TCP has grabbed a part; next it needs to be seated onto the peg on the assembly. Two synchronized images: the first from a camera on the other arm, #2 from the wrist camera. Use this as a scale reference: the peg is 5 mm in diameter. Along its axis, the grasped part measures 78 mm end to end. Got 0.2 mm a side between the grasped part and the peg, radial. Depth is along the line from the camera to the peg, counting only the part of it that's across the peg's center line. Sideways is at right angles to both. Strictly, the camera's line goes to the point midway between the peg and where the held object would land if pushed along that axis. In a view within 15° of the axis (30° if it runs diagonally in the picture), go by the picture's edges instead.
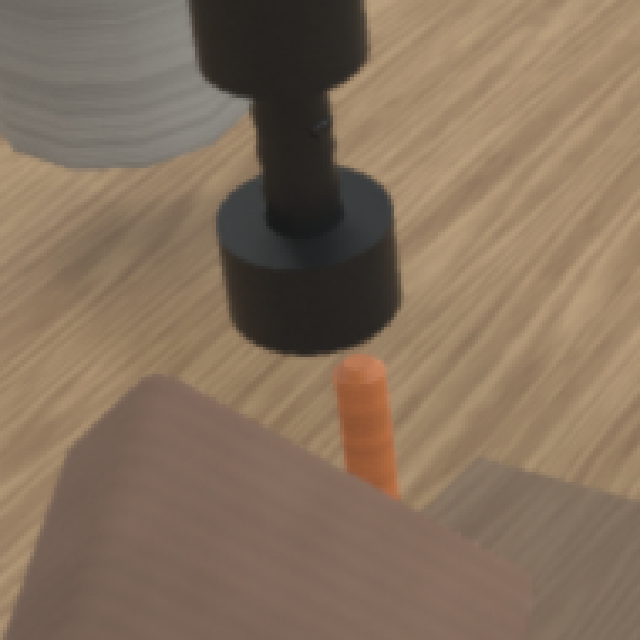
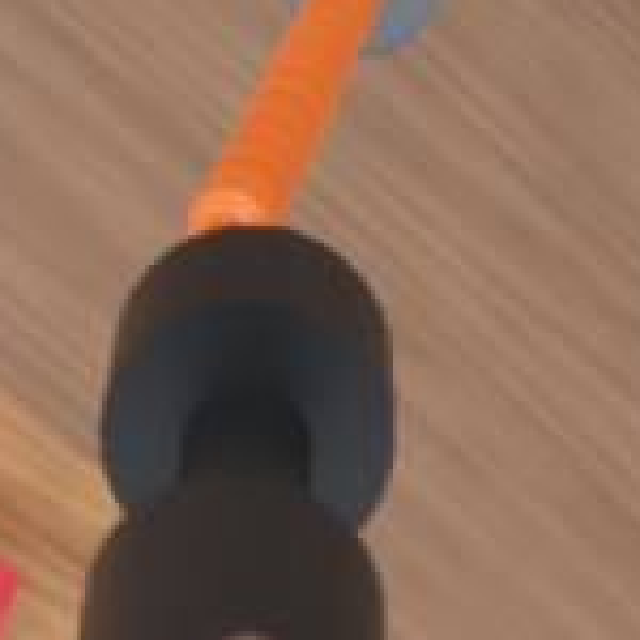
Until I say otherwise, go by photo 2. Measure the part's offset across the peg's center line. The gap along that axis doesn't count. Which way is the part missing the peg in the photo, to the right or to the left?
It's missing it to the right.
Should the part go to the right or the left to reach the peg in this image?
The left
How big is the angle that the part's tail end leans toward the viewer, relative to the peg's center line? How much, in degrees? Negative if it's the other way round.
4.0
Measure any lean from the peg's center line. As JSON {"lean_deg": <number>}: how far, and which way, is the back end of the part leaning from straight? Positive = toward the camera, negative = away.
{"lean_deg": 4.0}
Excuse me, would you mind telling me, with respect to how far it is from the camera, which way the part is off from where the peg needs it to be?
Too far from the camera
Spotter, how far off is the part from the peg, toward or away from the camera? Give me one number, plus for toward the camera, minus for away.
-1.5 mm
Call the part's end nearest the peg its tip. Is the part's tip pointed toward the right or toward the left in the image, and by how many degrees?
Toward the left, 8.2°
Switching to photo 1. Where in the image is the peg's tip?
(358, 361)
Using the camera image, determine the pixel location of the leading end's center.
(316, 303)
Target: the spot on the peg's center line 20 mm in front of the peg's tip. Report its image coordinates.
(335, 178)
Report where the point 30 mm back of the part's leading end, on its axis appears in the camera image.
(280, 30)
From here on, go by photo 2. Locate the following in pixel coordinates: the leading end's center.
(252, 361)
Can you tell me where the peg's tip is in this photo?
(224, 239)
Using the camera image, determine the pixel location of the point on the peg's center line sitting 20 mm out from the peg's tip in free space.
(149, 389)
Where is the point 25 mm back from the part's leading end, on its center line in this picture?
(236, 586)
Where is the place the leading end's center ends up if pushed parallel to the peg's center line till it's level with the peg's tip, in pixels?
(281, 296)
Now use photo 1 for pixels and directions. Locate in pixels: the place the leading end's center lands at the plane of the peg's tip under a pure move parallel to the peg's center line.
(326, 384)
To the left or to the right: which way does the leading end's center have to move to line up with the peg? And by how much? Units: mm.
right, 3.2 mm
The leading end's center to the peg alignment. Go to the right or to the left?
right
